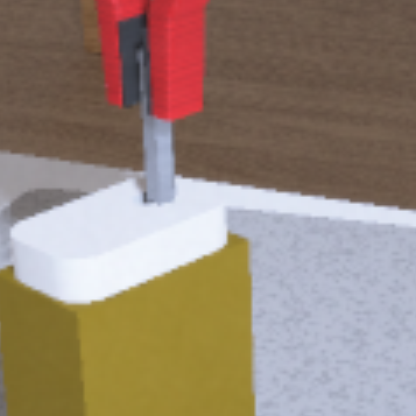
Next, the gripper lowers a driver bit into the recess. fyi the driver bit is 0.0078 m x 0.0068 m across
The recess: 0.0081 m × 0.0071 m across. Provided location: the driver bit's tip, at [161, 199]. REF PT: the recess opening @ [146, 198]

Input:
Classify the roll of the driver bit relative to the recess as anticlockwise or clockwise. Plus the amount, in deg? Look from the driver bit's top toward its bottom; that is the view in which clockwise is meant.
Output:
Can't tell exactly from this view: somewhere between 33° clockwise and 19° anticlockwise. A closer look or another angle would help.
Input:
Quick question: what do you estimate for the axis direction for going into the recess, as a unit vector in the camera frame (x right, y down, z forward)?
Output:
[0.09, 0.88, 0.46]
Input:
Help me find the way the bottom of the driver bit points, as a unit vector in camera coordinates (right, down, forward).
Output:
[0.09, 0.88, 0.46]
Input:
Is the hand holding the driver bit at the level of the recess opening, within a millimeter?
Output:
Yes
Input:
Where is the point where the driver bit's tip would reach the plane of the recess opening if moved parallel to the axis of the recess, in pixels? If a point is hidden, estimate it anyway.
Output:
[161, 199]
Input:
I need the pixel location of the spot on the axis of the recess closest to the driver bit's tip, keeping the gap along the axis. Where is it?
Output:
[146, 198]
